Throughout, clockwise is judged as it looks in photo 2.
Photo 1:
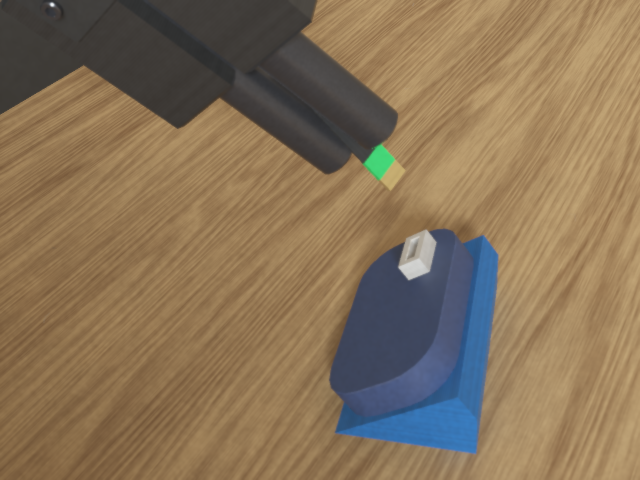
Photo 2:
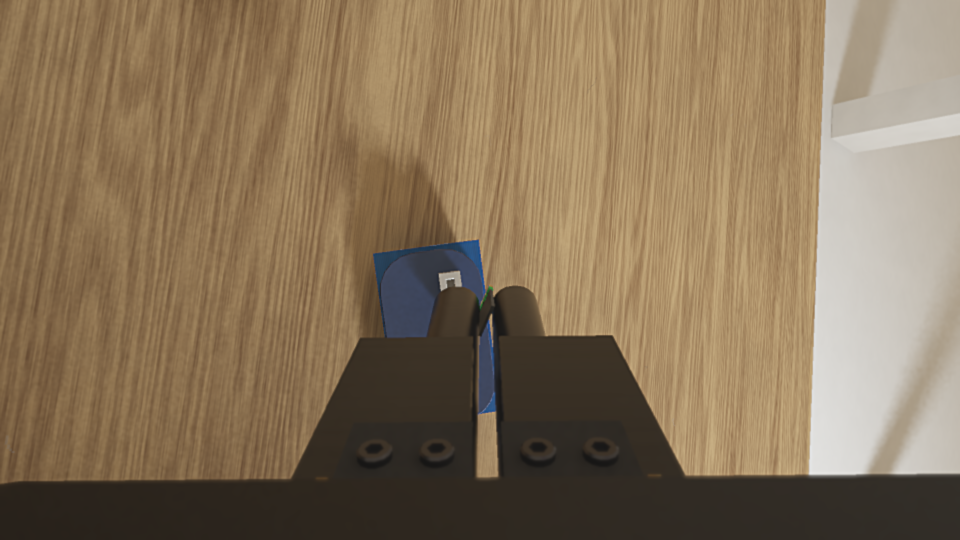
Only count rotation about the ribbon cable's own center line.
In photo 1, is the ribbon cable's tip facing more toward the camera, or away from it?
away
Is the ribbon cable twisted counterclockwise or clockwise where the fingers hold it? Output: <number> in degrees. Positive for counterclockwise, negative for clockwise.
-24
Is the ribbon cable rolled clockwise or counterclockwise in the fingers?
clockwise
